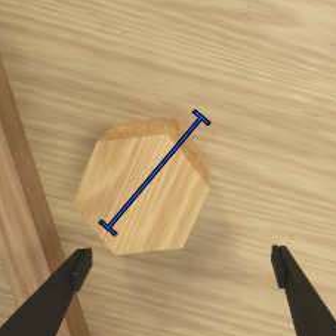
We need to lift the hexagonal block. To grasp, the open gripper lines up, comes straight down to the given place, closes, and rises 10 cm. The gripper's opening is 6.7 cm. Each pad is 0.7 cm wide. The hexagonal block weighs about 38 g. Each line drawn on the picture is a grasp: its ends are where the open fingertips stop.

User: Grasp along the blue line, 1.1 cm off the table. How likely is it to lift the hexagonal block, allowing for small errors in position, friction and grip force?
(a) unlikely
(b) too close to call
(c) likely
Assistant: c
